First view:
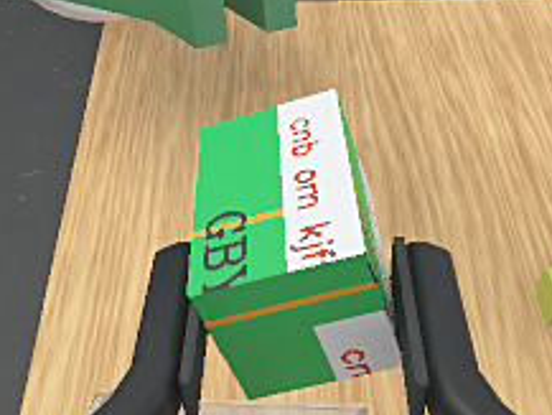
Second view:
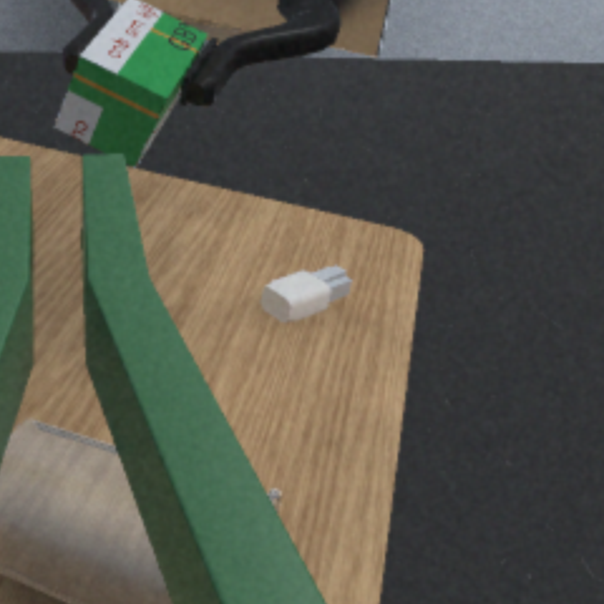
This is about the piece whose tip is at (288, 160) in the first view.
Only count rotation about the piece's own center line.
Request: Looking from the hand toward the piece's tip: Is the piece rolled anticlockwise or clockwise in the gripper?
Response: Anticlockwise

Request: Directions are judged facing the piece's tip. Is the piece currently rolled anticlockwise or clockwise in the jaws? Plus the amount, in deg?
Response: Clockwise, 16.7 degrees

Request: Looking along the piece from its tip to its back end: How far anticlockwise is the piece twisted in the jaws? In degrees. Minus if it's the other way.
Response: -16.7

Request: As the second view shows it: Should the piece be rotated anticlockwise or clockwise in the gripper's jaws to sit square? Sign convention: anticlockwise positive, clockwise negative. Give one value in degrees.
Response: 16.7
